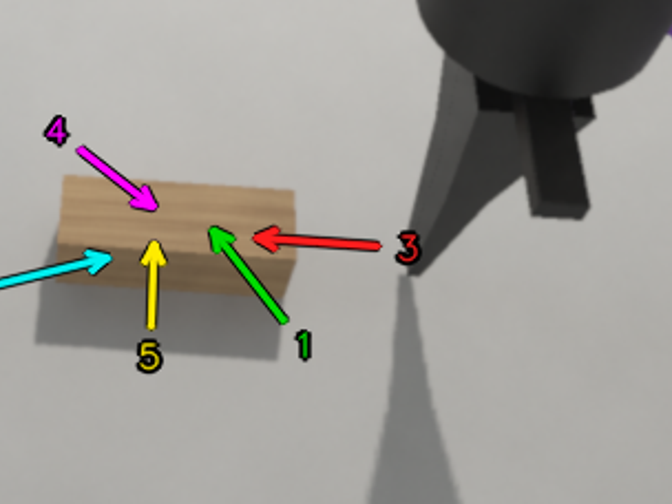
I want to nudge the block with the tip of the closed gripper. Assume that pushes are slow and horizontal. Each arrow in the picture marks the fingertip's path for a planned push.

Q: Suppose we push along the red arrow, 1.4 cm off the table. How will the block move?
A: It slides along with almost no turn.
